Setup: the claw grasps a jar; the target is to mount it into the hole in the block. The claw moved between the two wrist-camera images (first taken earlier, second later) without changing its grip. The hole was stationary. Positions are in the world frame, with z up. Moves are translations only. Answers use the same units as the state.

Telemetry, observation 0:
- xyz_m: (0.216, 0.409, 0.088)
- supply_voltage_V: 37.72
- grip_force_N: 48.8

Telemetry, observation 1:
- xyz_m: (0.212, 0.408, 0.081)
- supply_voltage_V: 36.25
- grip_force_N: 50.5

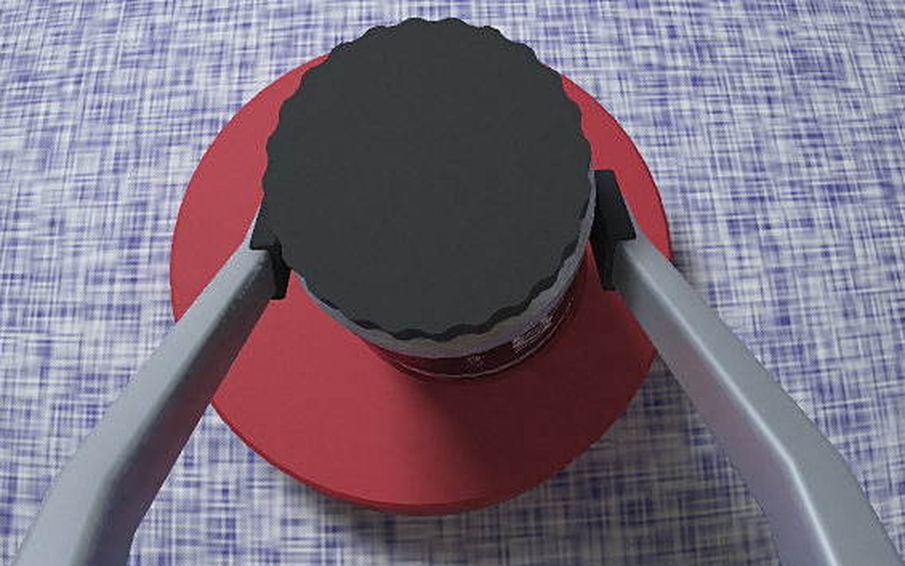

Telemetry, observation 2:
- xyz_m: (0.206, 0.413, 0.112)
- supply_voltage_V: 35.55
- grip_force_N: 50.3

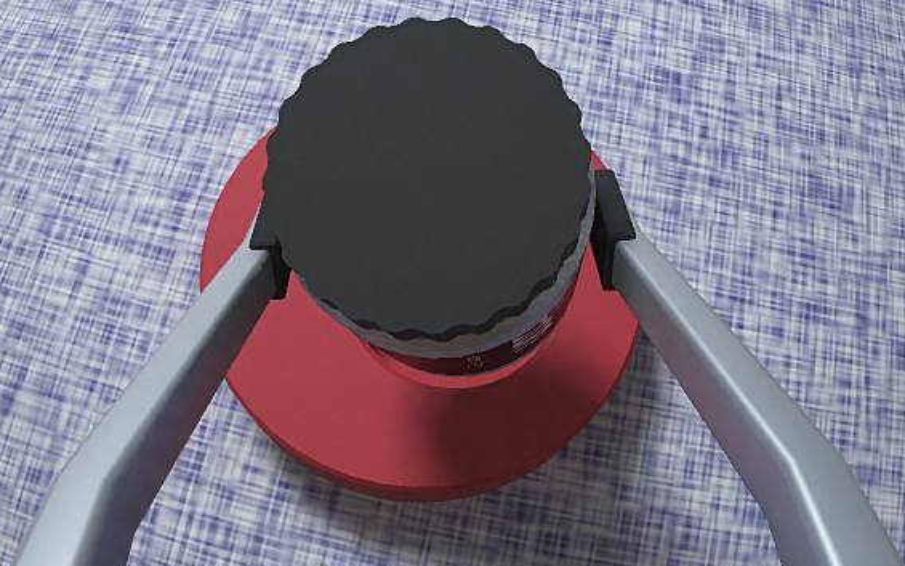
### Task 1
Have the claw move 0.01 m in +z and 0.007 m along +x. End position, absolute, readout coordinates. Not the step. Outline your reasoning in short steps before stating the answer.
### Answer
Now at (0.206, 0.413, 0.112)
Move by (0.007, 0.000, 0.010)
x: 0.206 + 0.007 = 0.213
y: 0.413 + 0.000 = 0.413
z: 0.112 + 0.010 = 0.122
=> (0.213, 0.413, 0.122)
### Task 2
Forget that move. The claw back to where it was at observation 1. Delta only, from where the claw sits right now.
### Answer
(0.006, -0.005, -0.031)
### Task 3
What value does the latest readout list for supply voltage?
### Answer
35.55 V
